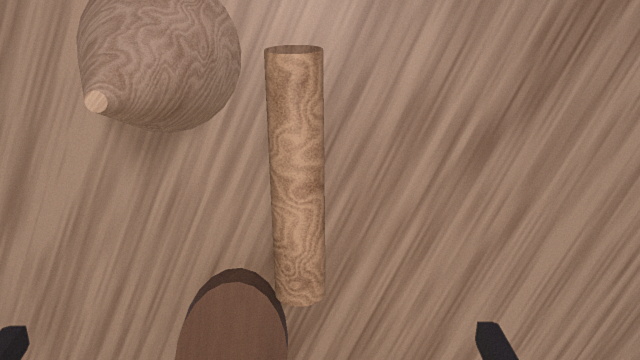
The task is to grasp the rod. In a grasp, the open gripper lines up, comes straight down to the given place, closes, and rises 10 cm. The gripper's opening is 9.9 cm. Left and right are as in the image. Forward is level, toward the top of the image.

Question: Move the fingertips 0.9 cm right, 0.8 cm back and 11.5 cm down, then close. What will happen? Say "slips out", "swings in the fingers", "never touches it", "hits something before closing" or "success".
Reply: slips out

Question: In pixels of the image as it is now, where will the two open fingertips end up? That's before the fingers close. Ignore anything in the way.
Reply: [176, 177] and [416, 177]

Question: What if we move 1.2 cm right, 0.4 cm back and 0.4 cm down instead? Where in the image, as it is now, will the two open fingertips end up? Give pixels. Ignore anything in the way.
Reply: [92, 338] and [520, 334]

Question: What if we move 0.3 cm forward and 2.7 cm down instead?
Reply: [71, 261] and [448, 259]

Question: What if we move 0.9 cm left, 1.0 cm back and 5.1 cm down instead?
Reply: [76, 260] and [397, 259]

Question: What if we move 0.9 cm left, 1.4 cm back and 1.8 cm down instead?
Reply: [32, 338] and [416, 335]
